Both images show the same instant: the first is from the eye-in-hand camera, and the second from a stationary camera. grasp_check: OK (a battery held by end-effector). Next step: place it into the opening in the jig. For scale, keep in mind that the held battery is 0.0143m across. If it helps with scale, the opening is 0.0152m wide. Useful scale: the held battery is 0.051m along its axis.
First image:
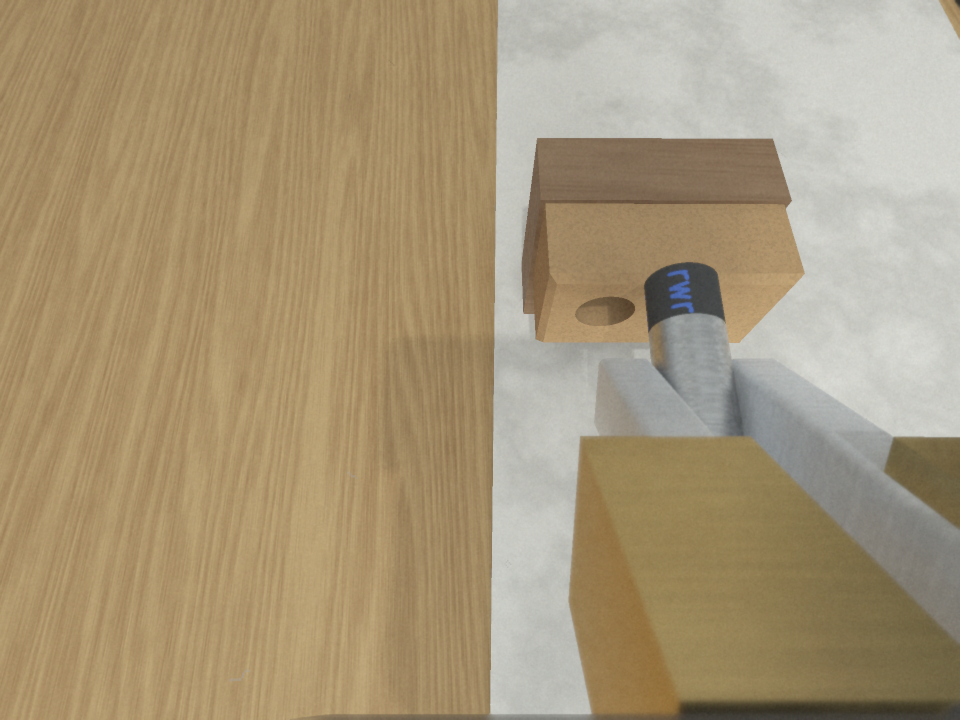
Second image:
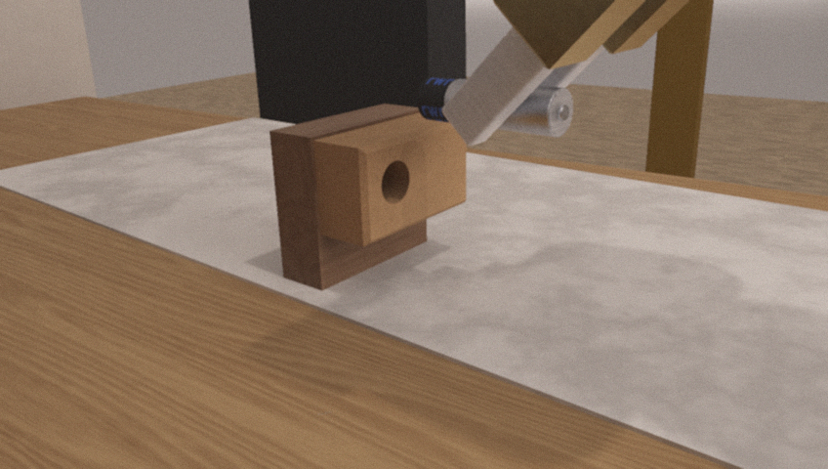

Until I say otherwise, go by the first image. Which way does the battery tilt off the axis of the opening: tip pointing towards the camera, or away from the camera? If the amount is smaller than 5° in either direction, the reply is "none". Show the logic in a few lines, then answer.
Tip at (680, 281)
20 mm back along its center line: (691, 370)
If it were straight, that would be at (696, 370)
The difference has a component of 0.9 px towards the camera
At about 2.04 px/mm, that's 0.9 / 2.04 = 0.4 mm
Its tail end leans asin(0.4 / 20) = 1° that way, so its tip points away from the camera
Answer: none

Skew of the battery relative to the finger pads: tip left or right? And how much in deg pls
3° right

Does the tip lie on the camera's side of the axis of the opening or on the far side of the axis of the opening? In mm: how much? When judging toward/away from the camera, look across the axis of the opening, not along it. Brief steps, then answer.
The first image: tip at (680, 281), opening at (604, 312)
The second image: tip at (430, 98), opening at (395, 182)
Let g be the gap along the axis, d the offset away from the first image's camera, and s the offset to the right in the first image
s ≈ 17.2 mm
In the first image it looks -4.3 mm out along the axis: 0.87 g + 0.49 d - 0.03 s = -4.3
In the second image it looks -29.7 mm across the axis (down is positive): 0.77 d - 0.64 s = -29.7
Solving: g = 9.3 mm, d = -24.3 mm
Answer: 24.3 mm to the camera's side

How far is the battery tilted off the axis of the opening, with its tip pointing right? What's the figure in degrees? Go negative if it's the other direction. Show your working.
Tip at (680, 281)
20 mm back along its center line: (691, 370)
If it were straight, that would be at (696, 370)
The difference has a component of 5.0 px left
At about 5.65 px/mm, that's 5.0 / 5.65 = 0.9 mm
Its tail end leans asin(0.9 / 20) = 3° that way, so its tip points right
Answer: 3

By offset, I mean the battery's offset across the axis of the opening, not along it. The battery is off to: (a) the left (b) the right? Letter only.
b

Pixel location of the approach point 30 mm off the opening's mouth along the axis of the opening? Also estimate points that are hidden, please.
(617, 422)

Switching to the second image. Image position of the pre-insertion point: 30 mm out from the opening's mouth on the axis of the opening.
(467, 196)

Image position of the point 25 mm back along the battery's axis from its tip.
(491, 105)

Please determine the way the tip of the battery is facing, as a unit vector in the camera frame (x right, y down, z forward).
[-0.75, -0.20, 0.63]

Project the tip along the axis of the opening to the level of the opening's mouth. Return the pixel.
(408, 96)

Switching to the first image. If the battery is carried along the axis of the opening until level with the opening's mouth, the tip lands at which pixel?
(673, 244)

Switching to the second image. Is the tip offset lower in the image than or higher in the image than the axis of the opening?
higher

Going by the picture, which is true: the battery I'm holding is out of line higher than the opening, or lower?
higher
